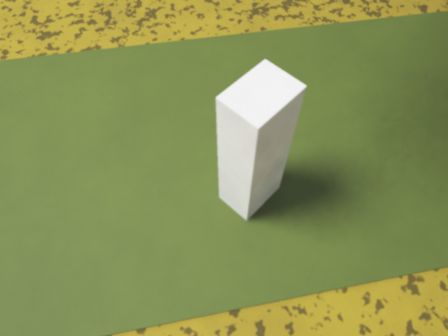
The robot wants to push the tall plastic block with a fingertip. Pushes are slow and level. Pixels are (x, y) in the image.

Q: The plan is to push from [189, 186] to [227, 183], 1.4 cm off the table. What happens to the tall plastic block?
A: It slides along with almost no turn.
